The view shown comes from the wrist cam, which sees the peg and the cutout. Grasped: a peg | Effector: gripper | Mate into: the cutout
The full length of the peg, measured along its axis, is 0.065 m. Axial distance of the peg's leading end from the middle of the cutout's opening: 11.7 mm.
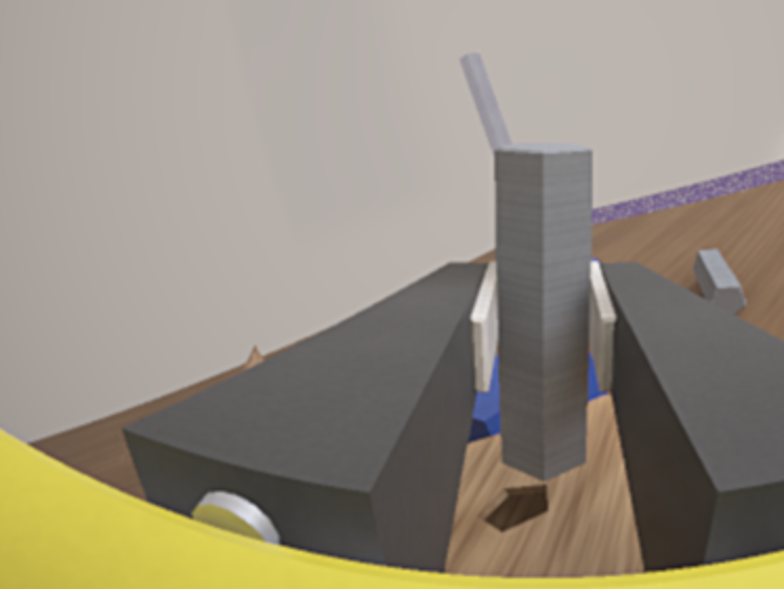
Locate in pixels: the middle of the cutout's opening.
(515, 506)

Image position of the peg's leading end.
(543, 457)

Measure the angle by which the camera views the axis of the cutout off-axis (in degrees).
55.9°

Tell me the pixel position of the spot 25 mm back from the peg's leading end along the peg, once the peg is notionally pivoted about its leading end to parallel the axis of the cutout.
(498, 357)

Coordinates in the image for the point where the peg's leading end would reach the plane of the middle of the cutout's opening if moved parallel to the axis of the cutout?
(563, 497)

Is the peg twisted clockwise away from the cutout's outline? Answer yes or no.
No

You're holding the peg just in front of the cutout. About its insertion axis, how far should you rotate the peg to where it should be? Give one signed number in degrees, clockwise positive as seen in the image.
+15.2°

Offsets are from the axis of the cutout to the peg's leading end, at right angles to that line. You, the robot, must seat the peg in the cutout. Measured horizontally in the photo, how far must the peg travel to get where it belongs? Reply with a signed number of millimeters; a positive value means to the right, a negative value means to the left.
-10.0 mm

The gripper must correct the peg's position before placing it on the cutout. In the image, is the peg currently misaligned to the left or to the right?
To the right

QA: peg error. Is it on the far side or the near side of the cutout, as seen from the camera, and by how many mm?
Near side, 4.6 mm

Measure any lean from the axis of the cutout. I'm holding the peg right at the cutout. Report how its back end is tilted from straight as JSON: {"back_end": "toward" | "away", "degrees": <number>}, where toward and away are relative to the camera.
{"back_end": "toward", "degrees": 10.1}

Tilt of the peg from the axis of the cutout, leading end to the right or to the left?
Left

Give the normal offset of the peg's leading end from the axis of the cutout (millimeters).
11.0 mm
